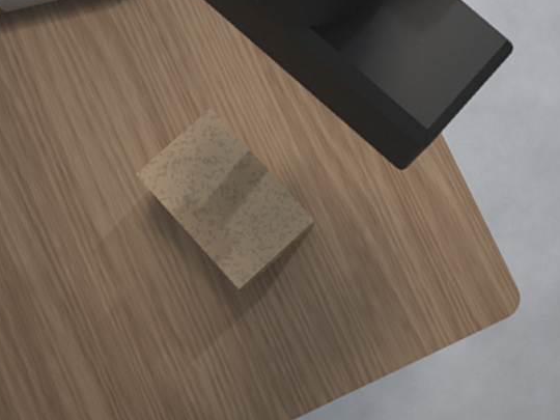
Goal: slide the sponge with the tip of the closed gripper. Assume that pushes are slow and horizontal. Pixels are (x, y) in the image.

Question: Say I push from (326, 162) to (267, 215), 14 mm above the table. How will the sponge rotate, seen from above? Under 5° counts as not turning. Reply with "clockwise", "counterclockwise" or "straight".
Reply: clockwise
